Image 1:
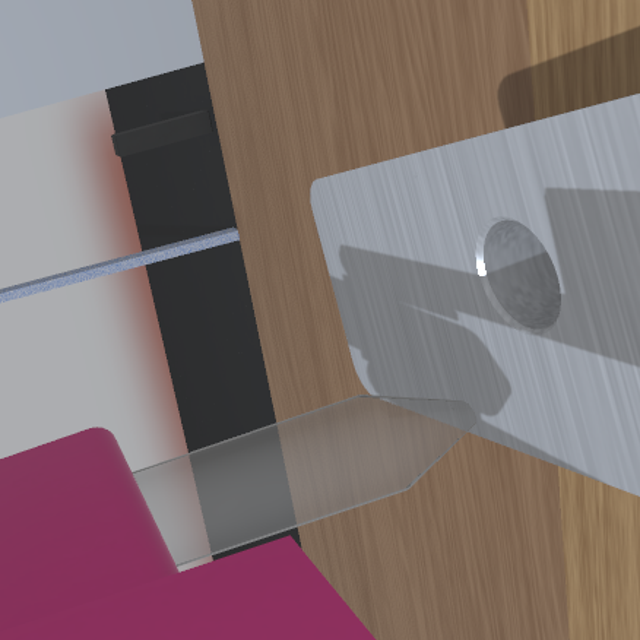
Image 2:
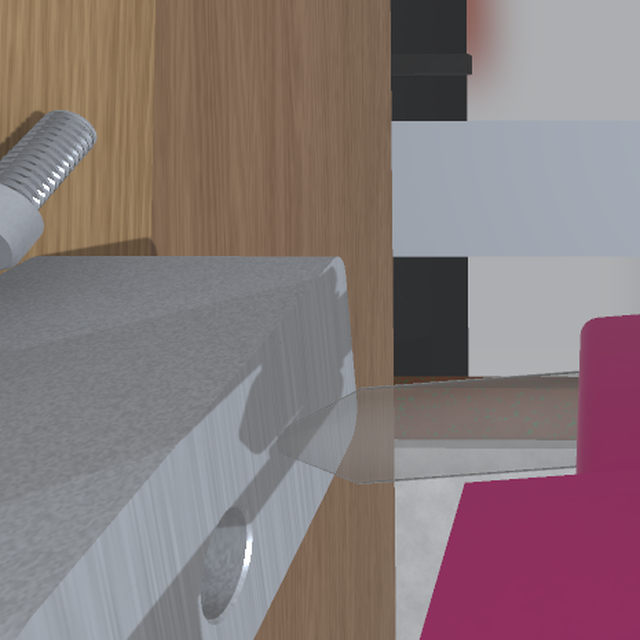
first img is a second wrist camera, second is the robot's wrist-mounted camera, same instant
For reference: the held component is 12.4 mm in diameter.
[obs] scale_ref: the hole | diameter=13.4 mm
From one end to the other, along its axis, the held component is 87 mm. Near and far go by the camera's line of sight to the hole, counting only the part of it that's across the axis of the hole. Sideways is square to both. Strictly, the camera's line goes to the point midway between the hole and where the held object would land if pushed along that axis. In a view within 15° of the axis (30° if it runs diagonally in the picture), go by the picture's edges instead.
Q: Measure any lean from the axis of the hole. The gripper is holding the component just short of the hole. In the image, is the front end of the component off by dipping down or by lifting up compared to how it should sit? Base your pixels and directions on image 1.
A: up
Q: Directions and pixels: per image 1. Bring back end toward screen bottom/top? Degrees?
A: Toward screen top, 5°
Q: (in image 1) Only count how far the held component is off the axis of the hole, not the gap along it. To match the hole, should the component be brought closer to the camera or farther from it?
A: Closer
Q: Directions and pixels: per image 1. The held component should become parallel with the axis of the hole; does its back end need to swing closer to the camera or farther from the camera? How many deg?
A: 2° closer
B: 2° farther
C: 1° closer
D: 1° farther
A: A
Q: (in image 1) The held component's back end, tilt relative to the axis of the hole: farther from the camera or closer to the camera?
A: Farther
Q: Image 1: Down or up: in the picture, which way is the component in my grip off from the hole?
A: down
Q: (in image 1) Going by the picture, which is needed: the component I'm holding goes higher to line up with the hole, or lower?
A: higher
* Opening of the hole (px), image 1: (515, 276)
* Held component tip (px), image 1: (468, 412)
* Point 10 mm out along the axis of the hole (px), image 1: (431, 297)
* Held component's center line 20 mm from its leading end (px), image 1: (313, 464)
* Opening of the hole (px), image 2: (228, 561)
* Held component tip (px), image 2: (281, 441)
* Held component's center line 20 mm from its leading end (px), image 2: (425, 430)
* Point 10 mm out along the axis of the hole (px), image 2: (301, 562)
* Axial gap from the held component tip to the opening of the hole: 7 mm
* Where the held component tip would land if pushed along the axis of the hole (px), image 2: (230, 440)
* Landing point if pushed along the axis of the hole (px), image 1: (525, 398)
